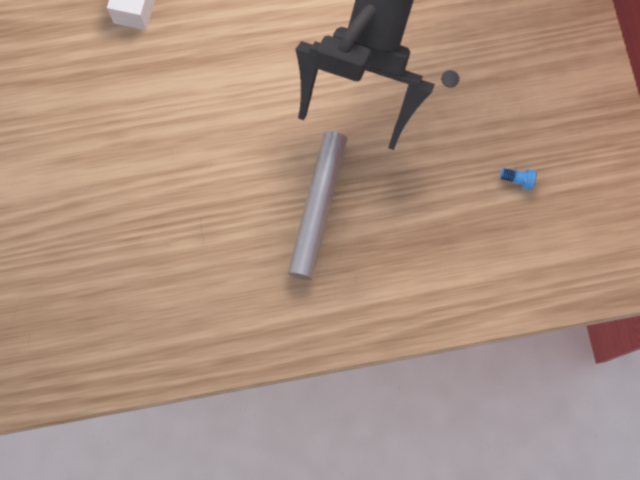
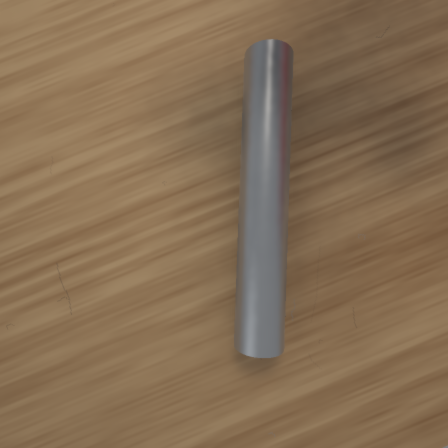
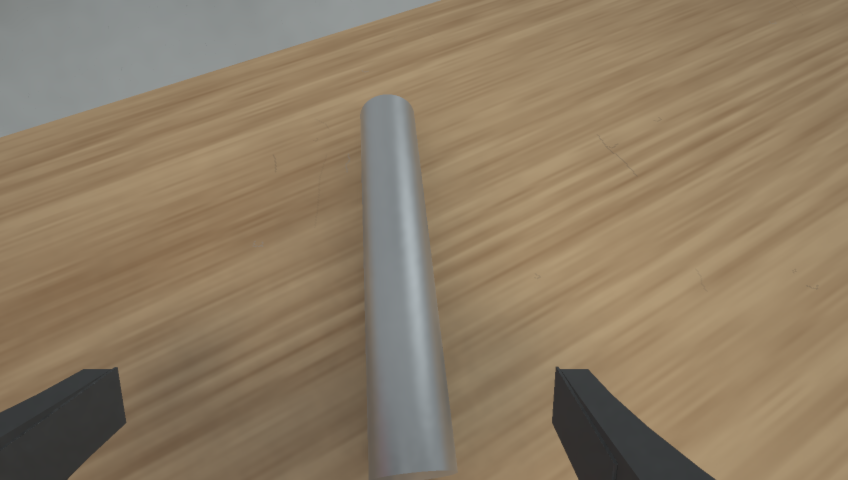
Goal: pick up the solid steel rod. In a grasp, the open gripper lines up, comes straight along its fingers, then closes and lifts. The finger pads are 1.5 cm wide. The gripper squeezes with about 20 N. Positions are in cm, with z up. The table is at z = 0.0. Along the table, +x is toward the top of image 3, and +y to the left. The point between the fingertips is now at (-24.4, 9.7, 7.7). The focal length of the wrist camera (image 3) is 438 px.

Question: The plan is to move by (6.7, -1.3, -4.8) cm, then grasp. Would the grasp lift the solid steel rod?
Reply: No
